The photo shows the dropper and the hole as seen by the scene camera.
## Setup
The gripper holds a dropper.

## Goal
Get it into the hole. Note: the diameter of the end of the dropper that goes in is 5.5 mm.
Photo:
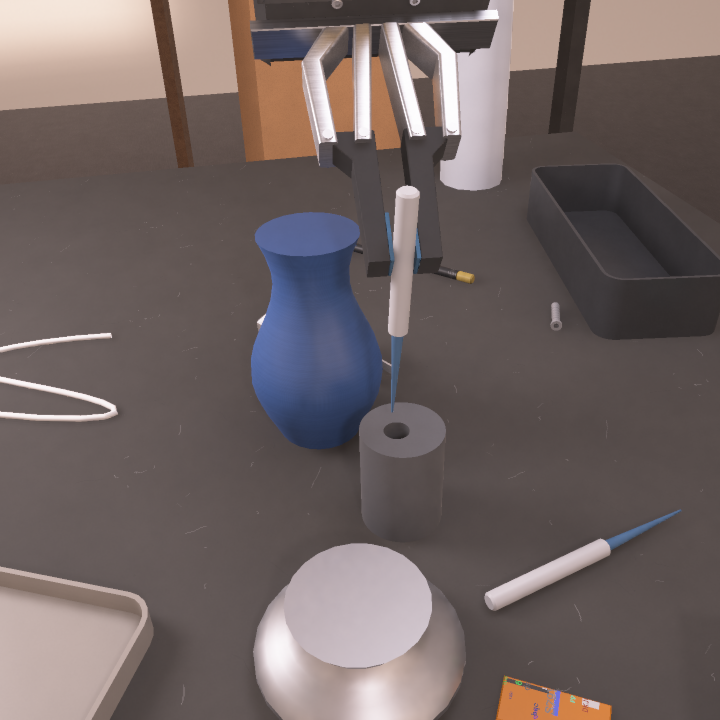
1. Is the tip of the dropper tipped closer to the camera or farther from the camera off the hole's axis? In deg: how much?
Farther, 8°
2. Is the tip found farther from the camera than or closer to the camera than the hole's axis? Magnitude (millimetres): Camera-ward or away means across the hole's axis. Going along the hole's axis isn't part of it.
Farther, 5.2 mm
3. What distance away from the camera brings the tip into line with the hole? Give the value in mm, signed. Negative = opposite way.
-5.2
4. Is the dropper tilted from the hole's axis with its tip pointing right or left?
Left
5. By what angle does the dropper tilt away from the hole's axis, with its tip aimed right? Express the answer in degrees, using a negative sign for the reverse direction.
-3
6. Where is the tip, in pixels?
[392, 411]
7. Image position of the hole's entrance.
[396, 430]
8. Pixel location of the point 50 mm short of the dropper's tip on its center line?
[397, 334]
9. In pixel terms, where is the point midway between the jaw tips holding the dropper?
[404, 267]
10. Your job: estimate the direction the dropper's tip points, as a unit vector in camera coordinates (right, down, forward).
[-0.02, 0.74, 0.68]
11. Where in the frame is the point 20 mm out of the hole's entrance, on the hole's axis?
[396, 398]
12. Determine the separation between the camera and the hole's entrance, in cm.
36.0 cm
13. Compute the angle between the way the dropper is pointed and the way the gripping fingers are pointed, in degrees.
61°
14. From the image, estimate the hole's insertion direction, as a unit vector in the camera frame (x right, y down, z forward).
[0.02, 0.83, 0.56]
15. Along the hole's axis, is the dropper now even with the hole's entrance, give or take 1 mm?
No
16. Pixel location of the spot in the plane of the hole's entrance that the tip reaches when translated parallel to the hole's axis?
[392, 423]
